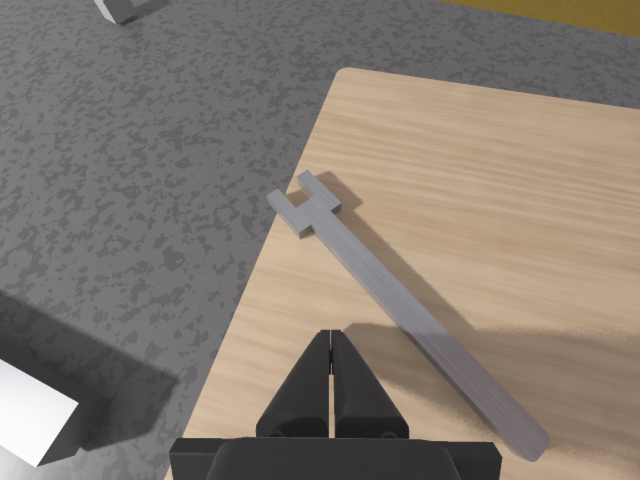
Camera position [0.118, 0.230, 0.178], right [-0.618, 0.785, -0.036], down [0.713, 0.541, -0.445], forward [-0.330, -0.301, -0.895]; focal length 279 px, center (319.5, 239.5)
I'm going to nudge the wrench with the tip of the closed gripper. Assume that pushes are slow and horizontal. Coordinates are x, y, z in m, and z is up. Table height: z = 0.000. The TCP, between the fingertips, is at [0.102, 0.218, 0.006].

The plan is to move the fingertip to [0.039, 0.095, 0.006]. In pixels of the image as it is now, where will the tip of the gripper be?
[255, 173]

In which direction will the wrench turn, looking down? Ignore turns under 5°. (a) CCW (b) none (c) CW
b

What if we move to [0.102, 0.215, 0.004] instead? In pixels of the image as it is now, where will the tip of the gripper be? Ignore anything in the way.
[327, 339]
